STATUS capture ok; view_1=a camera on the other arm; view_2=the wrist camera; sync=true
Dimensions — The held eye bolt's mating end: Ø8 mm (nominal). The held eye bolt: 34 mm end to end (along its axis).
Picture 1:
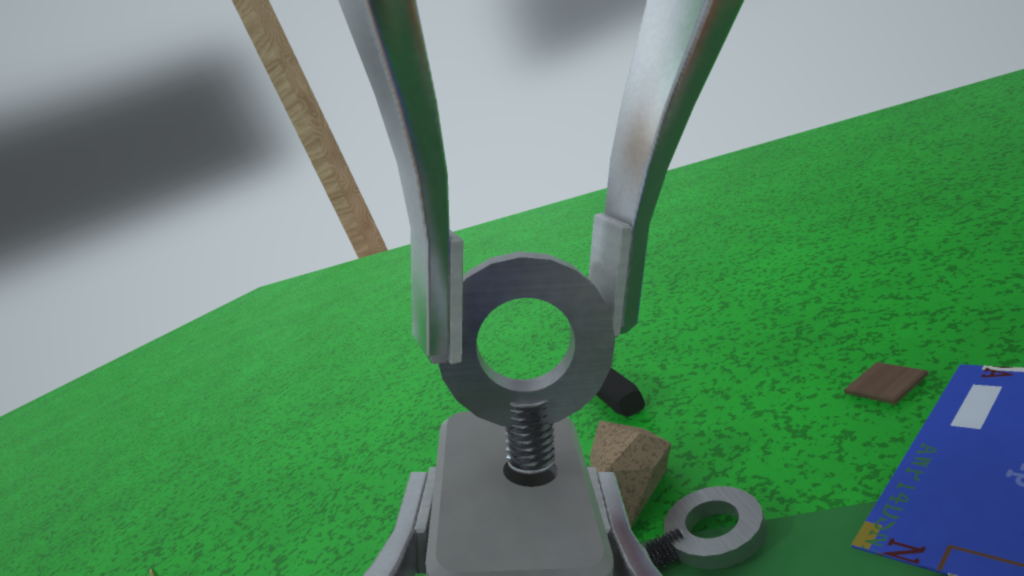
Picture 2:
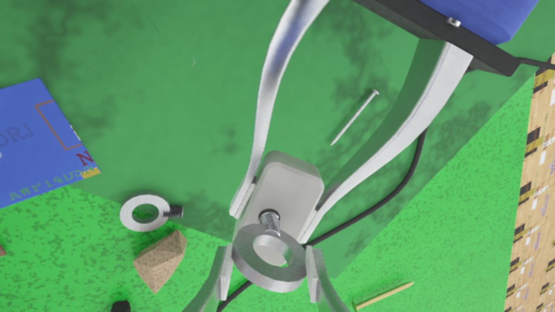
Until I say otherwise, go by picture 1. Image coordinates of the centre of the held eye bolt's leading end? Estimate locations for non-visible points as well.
[531, 462]
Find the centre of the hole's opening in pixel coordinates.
[530, 469]
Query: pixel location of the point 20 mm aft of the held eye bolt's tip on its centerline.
[524, 345]
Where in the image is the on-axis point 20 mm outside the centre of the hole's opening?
[531, 357]
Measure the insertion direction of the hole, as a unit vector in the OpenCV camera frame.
[0.00, 0.95, 0.31]
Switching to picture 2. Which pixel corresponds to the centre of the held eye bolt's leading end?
[269, 219]
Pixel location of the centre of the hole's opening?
[269, 218]
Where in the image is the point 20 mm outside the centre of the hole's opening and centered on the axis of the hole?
[269, 247]
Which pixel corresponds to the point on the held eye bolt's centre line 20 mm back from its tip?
[270, 253]
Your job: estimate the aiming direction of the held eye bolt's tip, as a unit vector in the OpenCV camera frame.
[-0.05, -0.40, 0.91]
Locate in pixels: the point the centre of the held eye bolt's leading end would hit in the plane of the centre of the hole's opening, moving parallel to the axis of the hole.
[269, 217]
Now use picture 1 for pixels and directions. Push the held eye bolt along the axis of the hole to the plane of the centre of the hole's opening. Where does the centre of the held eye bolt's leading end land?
[531, 471]
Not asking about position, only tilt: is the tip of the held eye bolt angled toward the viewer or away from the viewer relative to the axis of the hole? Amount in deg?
3° toward
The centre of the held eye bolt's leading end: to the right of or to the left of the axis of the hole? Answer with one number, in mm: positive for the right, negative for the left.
0.1
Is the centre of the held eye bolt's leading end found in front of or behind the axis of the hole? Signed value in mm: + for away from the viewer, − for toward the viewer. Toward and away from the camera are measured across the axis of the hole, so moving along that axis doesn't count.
-0.3
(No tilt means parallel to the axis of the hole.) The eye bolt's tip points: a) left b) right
b
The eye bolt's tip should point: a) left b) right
a
